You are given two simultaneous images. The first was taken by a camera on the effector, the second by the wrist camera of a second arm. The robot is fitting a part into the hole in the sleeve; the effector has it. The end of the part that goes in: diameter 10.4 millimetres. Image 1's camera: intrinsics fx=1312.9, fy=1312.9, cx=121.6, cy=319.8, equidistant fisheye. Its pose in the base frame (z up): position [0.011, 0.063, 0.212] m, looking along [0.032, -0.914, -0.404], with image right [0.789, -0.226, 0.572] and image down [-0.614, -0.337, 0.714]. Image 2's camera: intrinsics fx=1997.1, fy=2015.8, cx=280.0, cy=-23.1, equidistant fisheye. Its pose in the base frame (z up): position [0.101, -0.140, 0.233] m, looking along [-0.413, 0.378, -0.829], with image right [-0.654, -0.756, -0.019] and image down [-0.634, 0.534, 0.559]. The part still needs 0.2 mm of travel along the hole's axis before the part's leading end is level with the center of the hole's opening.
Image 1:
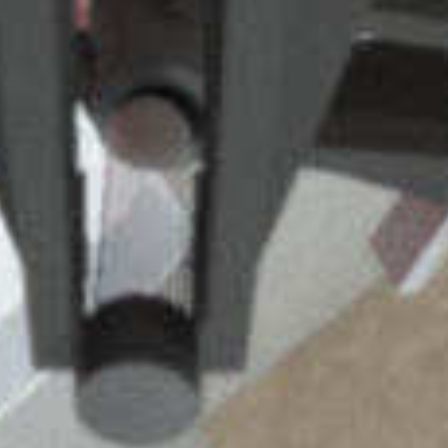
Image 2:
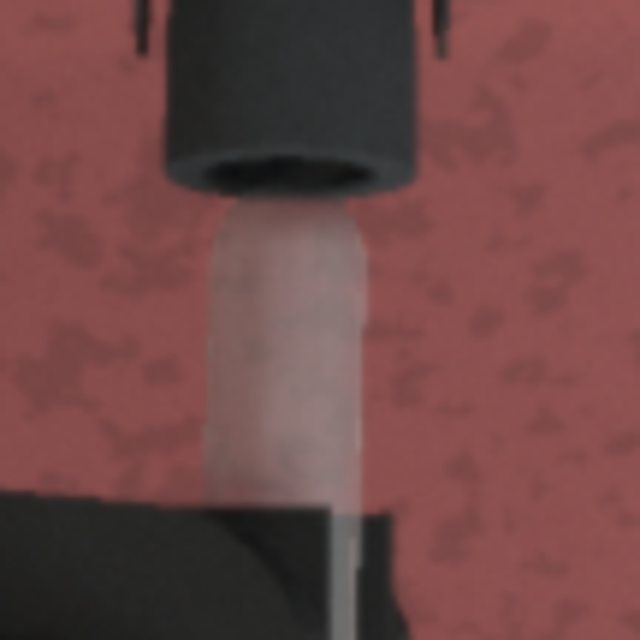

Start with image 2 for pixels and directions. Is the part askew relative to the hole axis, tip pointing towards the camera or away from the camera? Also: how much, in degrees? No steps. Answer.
towards, 2°
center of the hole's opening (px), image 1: (160, 119)
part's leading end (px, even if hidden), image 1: (148, 117)
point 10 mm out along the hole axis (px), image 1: (161, 168)
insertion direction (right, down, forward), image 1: [0.01, -0.71, 0.70]
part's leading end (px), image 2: (290, 183)
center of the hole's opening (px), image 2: (290, 176)
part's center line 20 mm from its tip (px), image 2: (281, 478)
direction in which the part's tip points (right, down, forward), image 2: [0.03, -0.96, 0.27]
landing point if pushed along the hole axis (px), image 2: (290, 181)
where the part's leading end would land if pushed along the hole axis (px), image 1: (148, 116)
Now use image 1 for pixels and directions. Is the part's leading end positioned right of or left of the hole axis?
left
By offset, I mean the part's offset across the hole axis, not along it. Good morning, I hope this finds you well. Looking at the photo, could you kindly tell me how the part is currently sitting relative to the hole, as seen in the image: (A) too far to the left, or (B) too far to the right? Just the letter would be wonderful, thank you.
A
